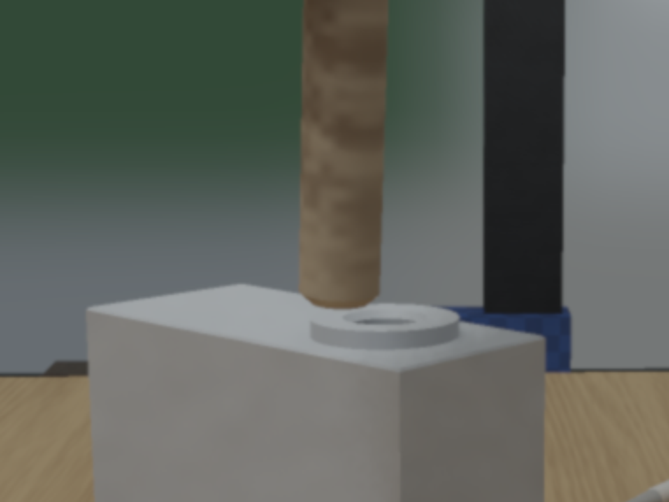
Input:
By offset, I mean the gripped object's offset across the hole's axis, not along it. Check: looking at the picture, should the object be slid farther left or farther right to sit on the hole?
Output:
Farther right
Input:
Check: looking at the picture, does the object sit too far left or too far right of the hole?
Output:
Too far left
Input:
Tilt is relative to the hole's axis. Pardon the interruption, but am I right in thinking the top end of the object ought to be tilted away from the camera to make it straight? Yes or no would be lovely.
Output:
Yes
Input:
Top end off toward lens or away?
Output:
toward
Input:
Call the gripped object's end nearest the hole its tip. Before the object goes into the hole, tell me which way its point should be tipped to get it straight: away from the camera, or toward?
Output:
Toward
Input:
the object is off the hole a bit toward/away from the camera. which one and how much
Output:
toward, 43.0 mm
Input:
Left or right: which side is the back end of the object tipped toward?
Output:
Right
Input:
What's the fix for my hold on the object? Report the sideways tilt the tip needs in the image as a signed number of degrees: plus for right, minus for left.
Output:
2°
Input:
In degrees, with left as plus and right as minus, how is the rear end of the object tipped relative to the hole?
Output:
-2°
